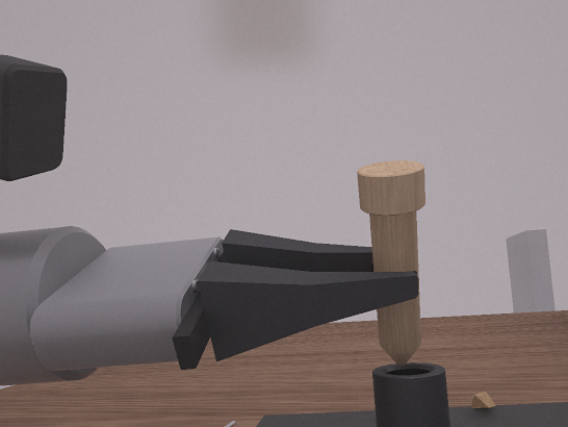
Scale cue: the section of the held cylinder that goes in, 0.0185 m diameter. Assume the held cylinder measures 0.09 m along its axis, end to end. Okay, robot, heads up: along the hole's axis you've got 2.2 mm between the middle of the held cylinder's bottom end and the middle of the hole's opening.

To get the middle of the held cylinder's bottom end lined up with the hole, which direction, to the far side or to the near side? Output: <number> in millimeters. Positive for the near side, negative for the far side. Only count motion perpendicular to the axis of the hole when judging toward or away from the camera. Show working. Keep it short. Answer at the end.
Tip at (401, 361), hole at (408, 369)
Gap along the axis ≈ 2.2 mm
Pushed straight in, it lands at (401, 366)
Its miss has a component of 3.0 px to the far side
Scale that way ≈ 0.46 px/mm
Offset = 3.0 / 0.46 = 6.5 mm
Final answer: +6.5
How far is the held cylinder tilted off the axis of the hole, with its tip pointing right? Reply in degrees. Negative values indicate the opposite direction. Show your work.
Tip at (401, 361)
50 mm back along its center line: (395, 261)
If it were straight, that would be at (391, 252)
The difference has a component of 3.1 px right
At about 2.31 px/mm, that's 3.1 / 2.31 = 1.3 mm
Its back end leans asin(1.3 / 50) = 1° that way, so its tip points left
Final answer: -1
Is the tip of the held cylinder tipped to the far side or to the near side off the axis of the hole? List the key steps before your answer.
If it were straight, the held cylinder would be seen about 79° from end-on
It's seen about 54° from end-on
Its back end leans 79 - 54 = 25° to the near side, so its tip points to the far side
Final answer: far side
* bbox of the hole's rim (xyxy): [385, 364, 431, 374]
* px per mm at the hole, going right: 2.3
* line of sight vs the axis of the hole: 78°
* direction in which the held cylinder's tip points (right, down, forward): [0.12, 0.93, 0.36]
